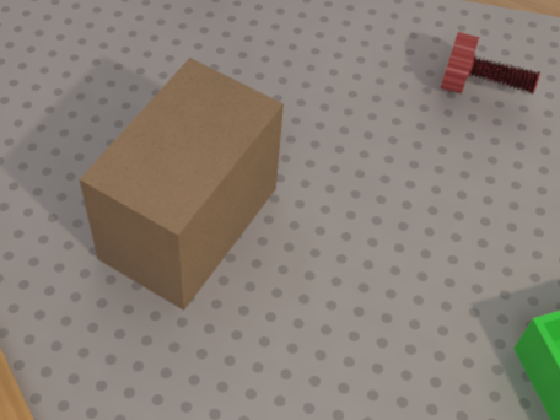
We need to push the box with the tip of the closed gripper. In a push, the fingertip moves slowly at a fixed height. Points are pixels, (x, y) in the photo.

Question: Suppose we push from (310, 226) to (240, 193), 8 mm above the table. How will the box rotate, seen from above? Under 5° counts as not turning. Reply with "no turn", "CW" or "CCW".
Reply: CCW

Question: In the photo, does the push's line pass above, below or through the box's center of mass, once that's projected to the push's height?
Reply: Above it

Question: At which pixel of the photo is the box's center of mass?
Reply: (186, 184)
